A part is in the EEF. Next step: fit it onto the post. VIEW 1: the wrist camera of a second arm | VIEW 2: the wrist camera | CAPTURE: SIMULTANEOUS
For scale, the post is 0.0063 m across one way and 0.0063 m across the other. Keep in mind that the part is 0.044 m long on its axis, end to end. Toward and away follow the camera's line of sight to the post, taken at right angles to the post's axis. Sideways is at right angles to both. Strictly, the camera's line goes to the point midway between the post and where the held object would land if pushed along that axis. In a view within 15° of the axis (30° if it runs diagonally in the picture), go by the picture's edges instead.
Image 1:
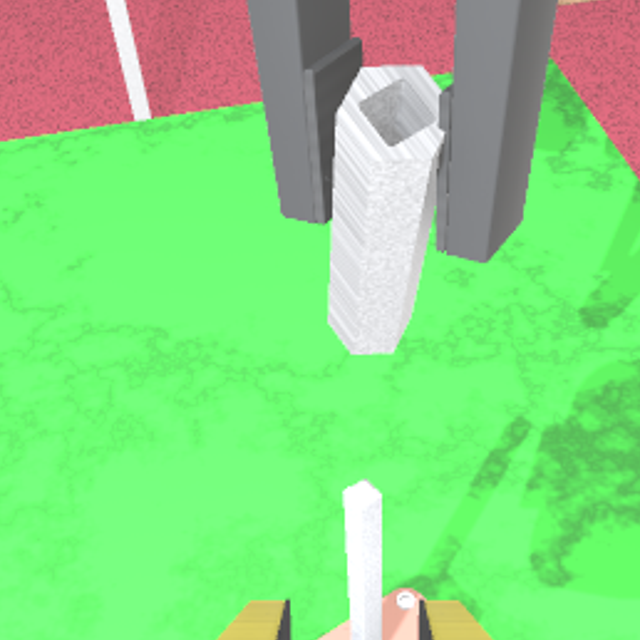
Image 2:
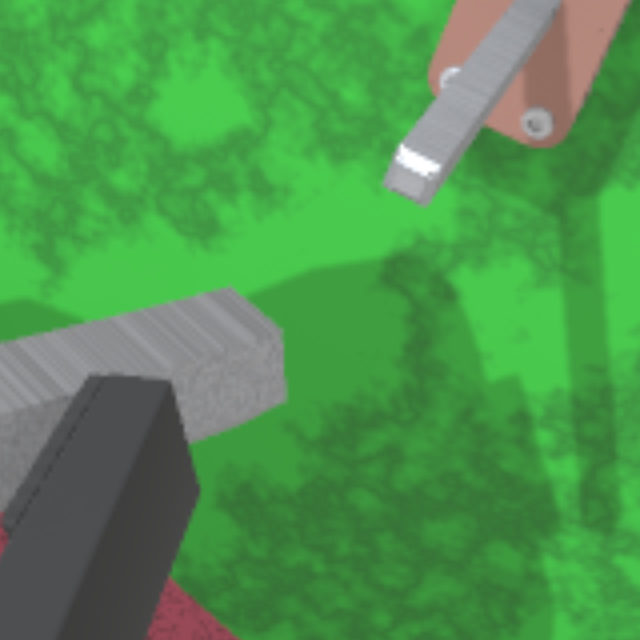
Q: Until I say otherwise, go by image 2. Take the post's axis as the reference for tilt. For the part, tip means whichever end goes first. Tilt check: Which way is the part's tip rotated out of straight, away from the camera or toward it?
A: The tip is rotated 4° away from the camera.
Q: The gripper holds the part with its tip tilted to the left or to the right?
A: The tip is tilted to the right.
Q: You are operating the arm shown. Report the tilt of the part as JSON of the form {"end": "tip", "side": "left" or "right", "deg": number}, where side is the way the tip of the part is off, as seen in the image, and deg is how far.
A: {"end": "tip", "side": "right", "deg": 21}
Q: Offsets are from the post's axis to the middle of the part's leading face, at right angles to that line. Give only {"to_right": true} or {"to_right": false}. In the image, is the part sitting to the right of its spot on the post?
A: {"to_right": false}
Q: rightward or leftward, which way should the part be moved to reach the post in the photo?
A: rightward
